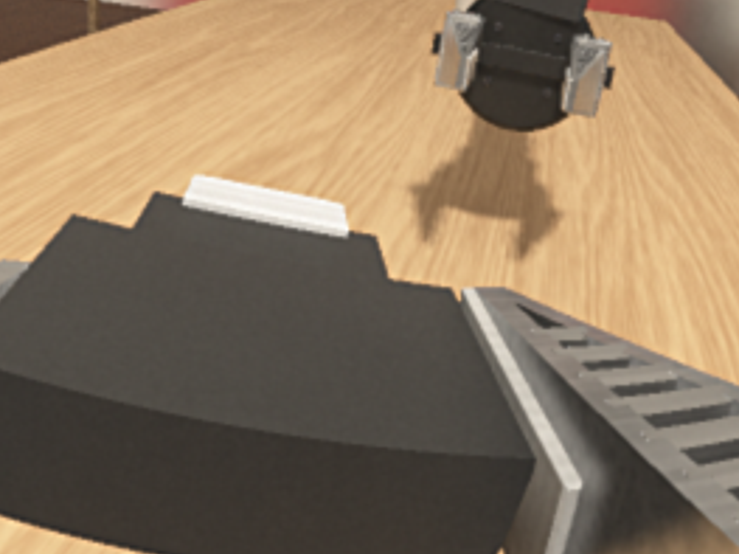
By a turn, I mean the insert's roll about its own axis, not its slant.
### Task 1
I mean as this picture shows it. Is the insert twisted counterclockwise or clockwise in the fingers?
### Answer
Clockwise
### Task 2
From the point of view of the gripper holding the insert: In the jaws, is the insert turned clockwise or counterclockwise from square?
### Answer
Clockwise
